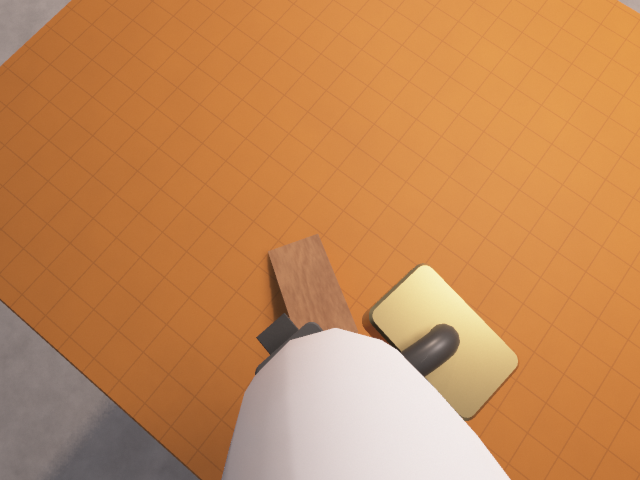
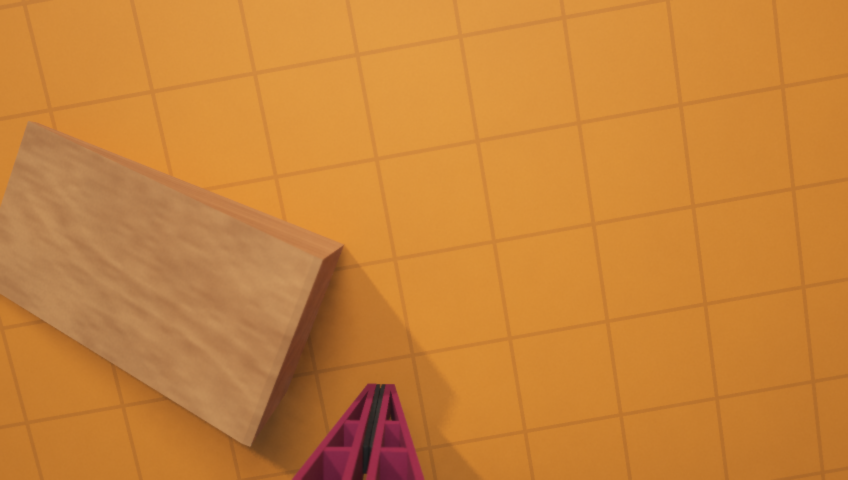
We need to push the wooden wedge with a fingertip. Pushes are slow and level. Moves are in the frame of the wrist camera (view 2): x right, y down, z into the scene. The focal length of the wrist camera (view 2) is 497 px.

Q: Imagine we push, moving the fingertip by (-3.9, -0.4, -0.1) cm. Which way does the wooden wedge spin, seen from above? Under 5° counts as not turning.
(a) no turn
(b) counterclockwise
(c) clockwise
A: c
